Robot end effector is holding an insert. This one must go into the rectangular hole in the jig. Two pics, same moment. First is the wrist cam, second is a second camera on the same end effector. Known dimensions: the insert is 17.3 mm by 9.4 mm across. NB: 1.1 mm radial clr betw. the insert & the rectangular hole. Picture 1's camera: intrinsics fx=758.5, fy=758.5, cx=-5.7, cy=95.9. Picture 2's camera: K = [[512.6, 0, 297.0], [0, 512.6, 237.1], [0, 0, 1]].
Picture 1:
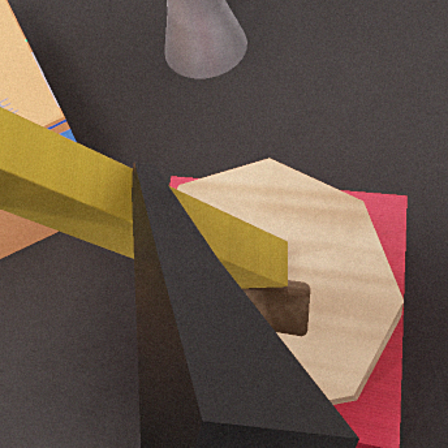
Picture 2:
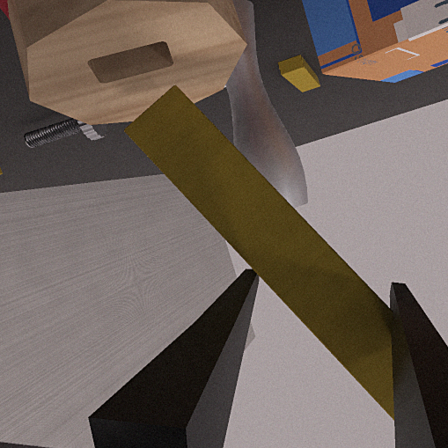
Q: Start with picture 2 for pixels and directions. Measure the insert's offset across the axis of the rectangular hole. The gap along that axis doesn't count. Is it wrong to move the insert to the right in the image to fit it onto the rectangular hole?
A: Yes

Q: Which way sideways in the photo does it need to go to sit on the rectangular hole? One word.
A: left

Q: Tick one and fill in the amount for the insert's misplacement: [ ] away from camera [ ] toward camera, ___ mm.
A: Away from camera, 5.6 mm

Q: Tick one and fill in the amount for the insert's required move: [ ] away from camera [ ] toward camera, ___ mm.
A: Toward camera, 5.6 mm

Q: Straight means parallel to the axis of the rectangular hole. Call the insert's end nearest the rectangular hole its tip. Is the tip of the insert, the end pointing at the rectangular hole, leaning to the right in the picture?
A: No

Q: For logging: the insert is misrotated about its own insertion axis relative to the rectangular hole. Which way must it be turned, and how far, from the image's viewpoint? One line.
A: clockwise 6 degrees

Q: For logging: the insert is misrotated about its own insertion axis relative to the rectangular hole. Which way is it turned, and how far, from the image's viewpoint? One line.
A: counterclockwise 6 degrees

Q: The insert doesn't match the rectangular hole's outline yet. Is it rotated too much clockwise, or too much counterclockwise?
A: It's rotated too much counterclockwise.
